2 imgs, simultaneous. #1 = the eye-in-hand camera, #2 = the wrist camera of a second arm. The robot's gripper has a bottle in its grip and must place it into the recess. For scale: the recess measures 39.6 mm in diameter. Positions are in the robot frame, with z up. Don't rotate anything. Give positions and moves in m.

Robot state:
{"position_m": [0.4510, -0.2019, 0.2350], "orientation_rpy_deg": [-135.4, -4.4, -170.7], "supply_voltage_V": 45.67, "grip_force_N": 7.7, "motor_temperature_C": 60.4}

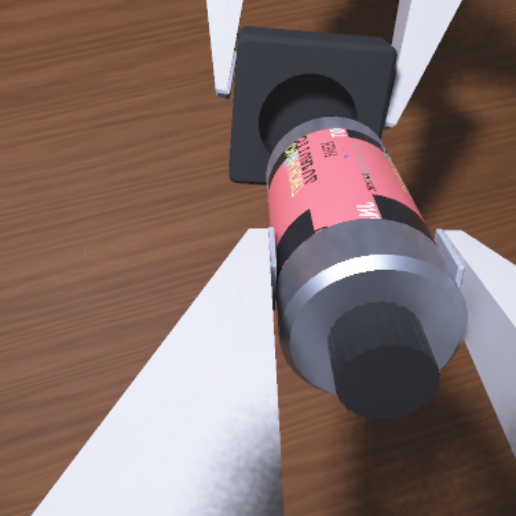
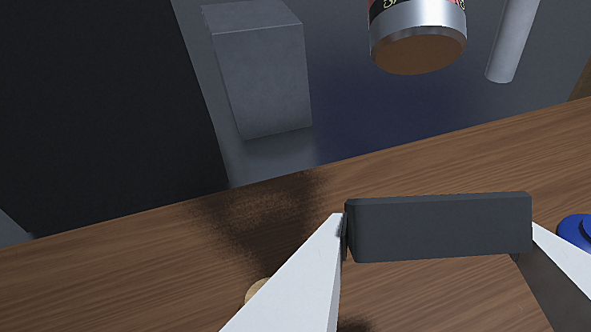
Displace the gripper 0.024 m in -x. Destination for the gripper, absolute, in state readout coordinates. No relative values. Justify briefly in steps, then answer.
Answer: Now at [0.4510, -0.2019, 0.2350]
Move by [-0.0240, 0.0000, 0.0000]
x: 0.4510 - 0.0240 = 0.4270
y: -0.2019 + 0.0000 = -0.2019
z: 0.2350 + 0.0000 = 0.2350
So: [0.4270, -0.2019, 0.2350]
